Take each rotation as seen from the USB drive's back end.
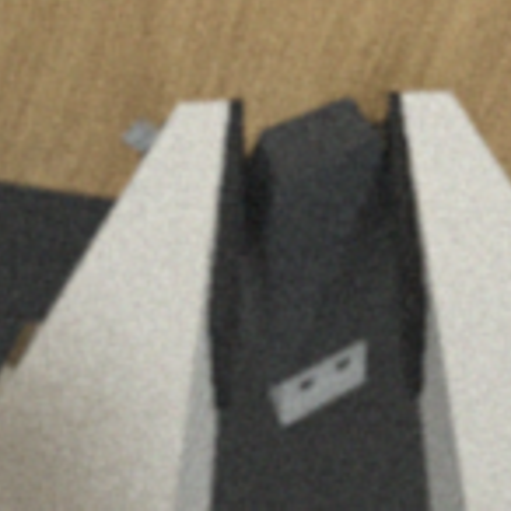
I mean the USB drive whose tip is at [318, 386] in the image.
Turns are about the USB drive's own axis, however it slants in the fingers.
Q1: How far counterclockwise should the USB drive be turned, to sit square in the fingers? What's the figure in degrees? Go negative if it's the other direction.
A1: -23.7
